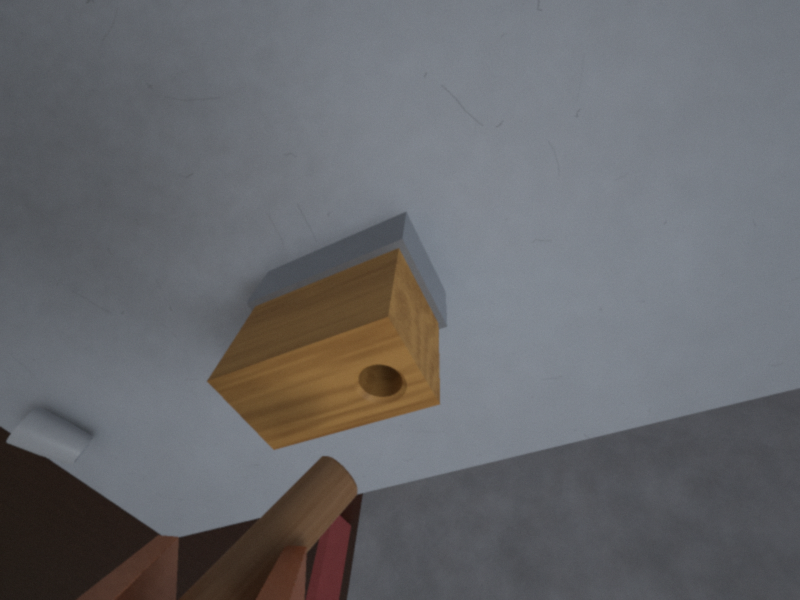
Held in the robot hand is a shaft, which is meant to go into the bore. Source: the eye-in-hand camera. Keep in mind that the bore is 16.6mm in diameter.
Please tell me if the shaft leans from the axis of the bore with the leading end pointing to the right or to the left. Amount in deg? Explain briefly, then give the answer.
Leading end at (340, 473)
30 mm back along its center line: (257, 563)
If it were straight, that would be at (316, 588)
The difference has a component of 66.7 px to the left
At about 4.11 px/mm, that's 66.7 / 4.11 = 16.2 mm
Its back end leans asin(16.2 / 30) = 33° that way, so its leading end points to the right
=> right, 33°
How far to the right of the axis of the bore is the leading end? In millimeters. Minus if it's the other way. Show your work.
Leading end at (340, 473), bore at (379, 384)
Gap along the axis ≈ 36.3 mm
Pushed straight in, it lands at (359, 385)
Its miss has a component of 20.3 px to the left
Scale that way ≈ 2.7 px/mm
Offset = 20.3 / 2.7 = 7.5 mm
=> -7.5
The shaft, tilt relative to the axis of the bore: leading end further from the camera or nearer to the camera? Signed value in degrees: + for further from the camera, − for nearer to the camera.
-12
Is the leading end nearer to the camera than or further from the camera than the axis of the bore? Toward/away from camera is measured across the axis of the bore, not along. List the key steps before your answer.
Leading end at (340, 473), bore at (379, 384)
Gap along the axis ≈ 36.3 mm
Pushed straight in, it lands at (359, 385)
Its miss has a component of 4.4 px further from the camera
Scale that way ≈ 1.92 px/mm
Offset = 4.4 / 1.92 = 2.3 mm
=> further
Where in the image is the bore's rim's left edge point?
(357, 380)
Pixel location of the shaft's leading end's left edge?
(324, 458)
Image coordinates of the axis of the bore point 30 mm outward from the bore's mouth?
(369, 454)
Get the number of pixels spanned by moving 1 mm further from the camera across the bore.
1.9
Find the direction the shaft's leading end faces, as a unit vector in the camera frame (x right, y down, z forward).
[0.62, -0.50, 0.61]
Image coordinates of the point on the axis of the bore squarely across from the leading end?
(366, 473)
